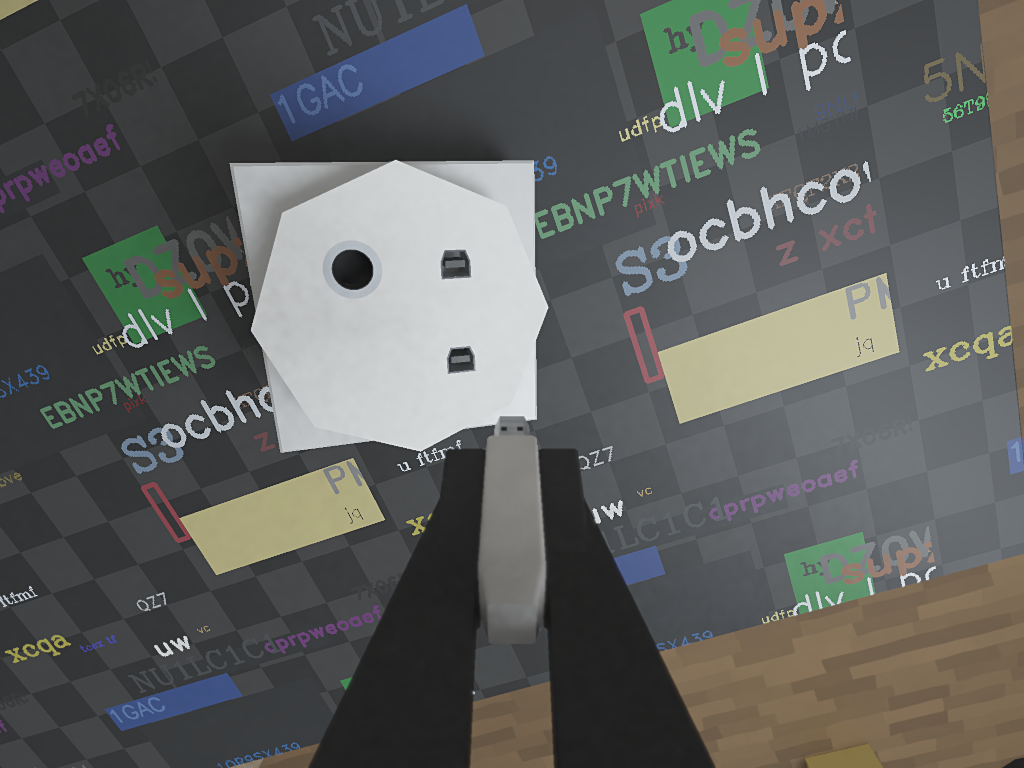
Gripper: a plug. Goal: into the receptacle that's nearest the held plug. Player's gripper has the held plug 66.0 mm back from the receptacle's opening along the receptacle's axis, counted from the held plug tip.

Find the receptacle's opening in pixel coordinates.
(461, 359)

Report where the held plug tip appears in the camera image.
(511, 428)

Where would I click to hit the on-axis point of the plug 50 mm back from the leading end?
(511, 607)

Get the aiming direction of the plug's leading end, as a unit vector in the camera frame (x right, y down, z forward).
[0.00, -0.48, 0.87]

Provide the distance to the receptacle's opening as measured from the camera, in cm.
19.1 cm

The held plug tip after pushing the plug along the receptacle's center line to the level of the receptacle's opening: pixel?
(460, 356)

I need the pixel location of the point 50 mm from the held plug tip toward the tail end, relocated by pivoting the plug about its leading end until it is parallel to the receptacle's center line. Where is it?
(600, 552)

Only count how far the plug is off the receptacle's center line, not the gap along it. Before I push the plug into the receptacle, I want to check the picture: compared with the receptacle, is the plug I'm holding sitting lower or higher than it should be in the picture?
higher

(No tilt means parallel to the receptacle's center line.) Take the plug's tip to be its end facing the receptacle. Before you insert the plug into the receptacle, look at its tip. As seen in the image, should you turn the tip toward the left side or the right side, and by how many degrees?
The left side, 15 degrees

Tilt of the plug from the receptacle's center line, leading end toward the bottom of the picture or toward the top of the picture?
Up
